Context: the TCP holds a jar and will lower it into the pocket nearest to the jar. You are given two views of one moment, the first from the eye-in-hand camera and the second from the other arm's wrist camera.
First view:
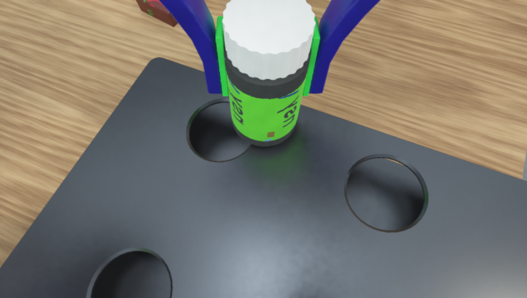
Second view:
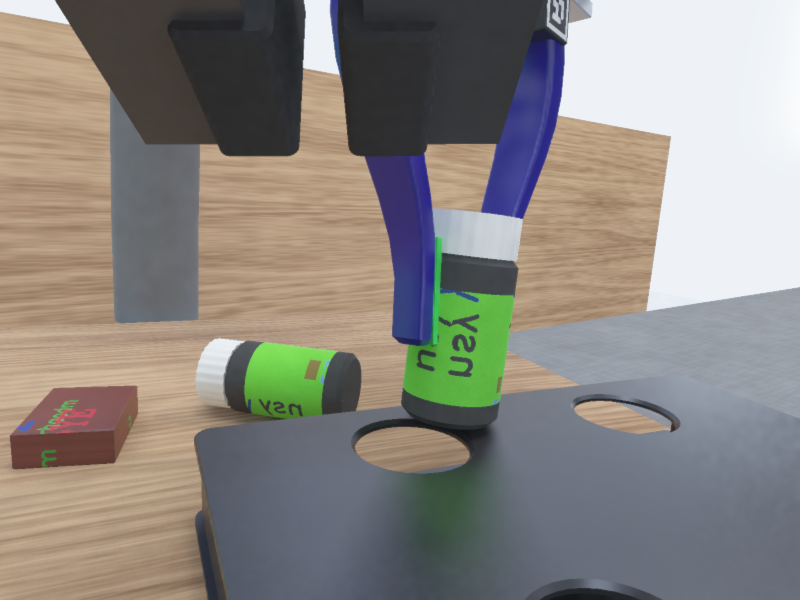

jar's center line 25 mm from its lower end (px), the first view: (265, 88)
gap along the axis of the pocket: 2 mm
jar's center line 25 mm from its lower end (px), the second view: (458, 334)
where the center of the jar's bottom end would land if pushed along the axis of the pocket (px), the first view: (264, 121)
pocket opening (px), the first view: (221, 128)
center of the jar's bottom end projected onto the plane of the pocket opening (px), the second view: (447, 420)
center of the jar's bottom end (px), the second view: (448, 414)
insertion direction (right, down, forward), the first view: [0.07, 0.42, 0.90]
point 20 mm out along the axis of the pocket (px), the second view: (417, 374)
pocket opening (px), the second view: (412, 443)
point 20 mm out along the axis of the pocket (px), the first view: (212, 106)
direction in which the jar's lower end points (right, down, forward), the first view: [-0.03, 0.43, 0.90]
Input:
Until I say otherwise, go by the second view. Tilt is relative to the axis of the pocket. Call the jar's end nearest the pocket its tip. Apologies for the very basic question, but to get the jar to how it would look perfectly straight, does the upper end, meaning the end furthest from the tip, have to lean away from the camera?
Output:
No
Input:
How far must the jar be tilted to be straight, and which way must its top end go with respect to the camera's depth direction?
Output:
5.0 degrees, top end toward the camera
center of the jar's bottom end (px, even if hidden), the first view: (264, 119)
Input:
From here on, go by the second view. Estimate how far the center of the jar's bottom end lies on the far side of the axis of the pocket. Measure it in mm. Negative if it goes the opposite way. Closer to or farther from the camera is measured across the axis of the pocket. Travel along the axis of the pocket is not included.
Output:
18
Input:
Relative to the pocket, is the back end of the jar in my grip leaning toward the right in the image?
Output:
Yes
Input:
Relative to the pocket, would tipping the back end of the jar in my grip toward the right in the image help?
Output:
No
